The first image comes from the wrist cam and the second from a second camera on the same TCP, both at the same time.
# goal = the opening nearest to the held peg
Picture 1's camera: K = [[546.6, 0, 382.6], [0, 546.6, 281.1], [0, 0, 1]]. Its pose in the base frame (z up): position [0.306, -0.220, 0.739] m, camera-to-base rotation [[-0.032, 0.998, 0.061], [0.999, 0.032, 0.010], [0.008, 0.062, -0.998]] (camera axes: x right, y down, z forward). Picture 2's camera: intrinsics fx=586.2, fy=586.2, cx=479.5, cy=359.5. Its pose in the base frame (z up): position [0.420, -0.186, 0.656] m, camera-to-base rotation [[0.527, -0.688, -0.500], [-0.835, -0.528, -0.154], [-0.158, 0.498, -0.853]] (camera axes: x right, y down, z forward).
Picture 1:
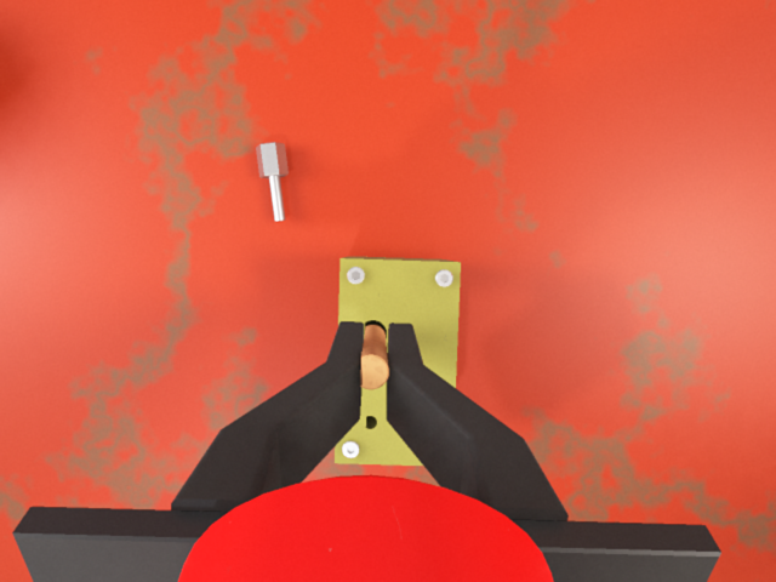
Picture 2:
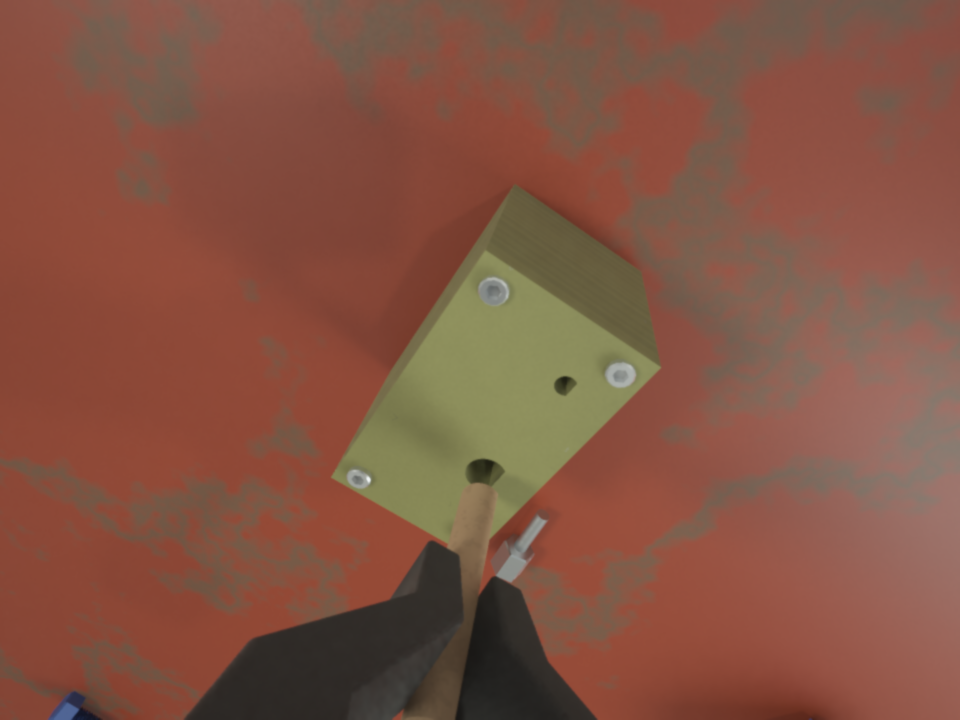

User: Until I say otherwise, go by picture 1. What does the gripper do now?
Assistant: It's lined up and straight, so push it straight in.
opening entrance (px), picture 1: [373, 334]
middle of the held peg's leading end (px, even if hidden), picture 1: [372, 337]
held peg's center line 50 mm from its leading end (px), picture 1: [371, 372]
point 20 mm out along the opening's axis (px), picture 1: [372, 344]
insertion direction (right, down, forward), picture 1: [-0.01, -0.06, 1.00]
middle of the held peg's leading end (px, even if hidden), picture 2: [480, 496]
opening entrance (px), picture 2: [485, 474]
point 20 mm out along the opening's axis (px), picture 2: [470, 541]
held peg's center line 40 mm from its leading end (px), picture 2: [441, 669]
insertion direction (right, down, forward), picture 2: [0.16, -0.50, 0.85]
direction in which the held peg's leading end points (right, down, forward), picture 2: [0.16, -0.50, 0.85]
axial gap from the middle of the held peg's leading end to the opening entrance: 7.1 mm
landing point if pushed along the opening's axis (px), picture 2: [485, 474]
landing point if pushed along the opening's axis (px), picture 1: [373, 334]

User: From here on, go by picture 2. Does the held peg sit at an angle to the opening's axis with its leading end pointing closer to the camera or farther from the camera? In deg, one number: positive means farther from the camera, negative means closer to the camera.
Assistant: 0
